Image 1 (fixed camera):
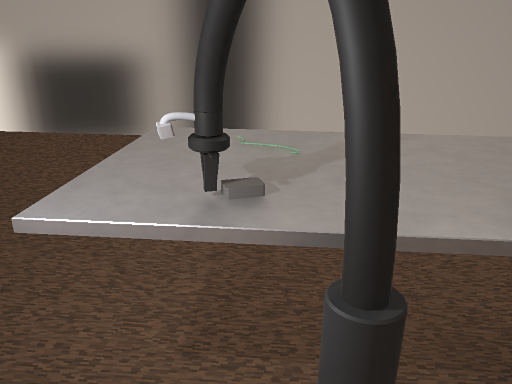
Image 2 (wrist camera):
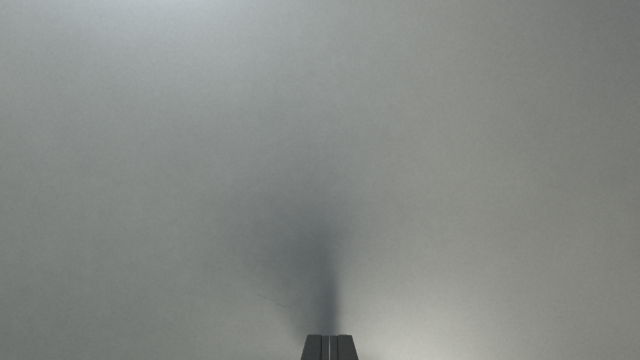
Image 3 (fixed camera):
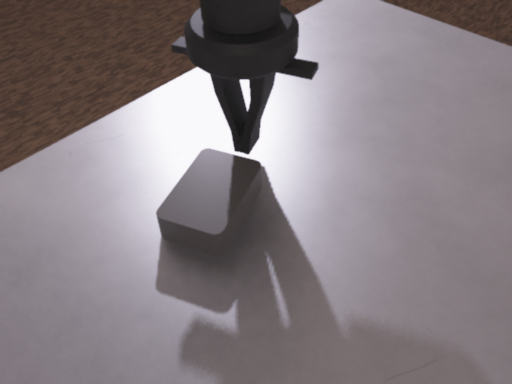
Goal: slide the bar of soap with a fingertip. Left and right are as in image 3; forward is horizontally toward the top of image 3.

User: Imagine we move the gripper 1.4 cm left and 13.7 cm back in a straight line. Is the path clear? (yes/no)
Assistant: no
